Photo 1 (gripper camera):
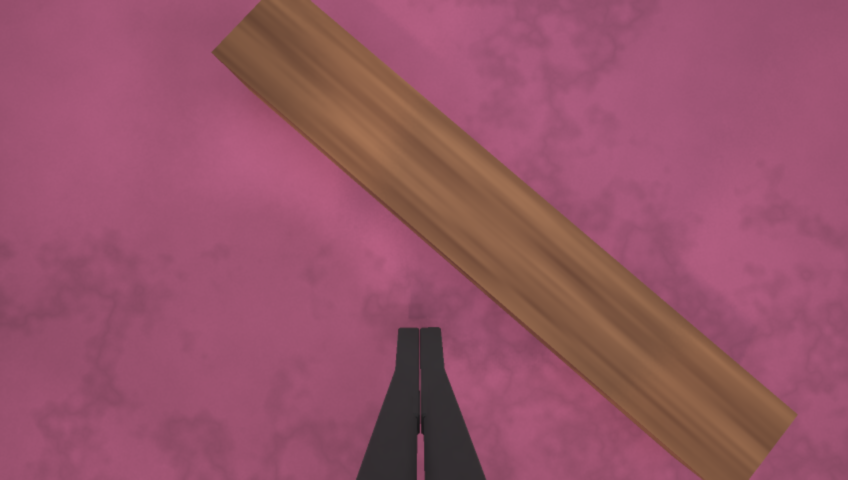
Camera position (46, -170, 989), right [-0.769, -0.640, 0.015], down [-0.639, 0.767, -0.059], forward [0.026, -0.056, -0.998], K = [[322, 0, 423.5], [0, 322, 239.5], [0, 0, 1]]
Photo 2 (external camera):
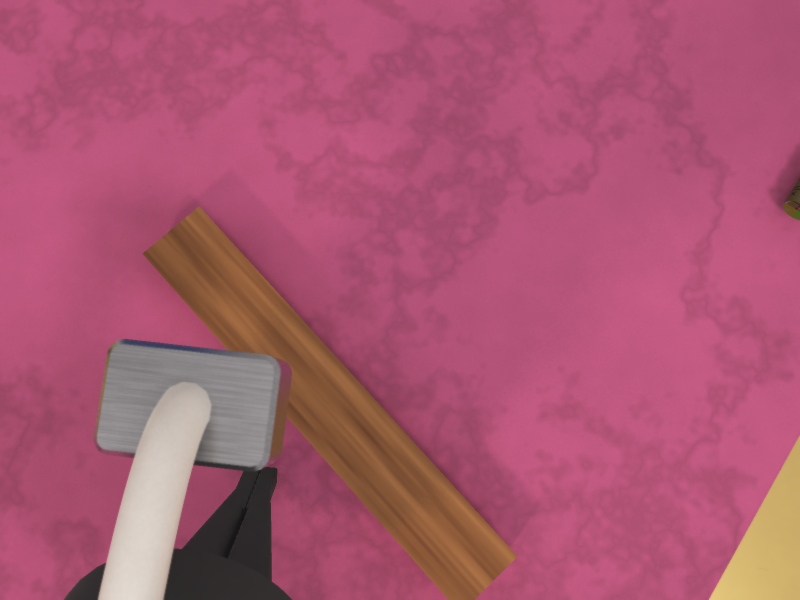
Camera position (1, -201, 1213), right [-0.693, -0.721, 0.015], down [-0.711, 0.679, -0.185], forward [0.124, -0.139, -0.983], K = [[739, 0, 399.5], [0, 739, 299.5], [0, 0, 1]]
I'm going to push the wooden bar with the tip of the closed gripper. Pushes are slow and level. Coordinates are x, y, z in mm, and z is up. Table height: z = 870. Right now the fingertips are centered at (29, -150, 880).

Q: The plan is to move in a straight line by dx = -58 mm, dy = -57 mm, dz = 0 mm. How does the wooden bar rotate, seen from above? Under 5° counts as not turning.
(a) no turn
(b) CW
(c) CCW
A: c
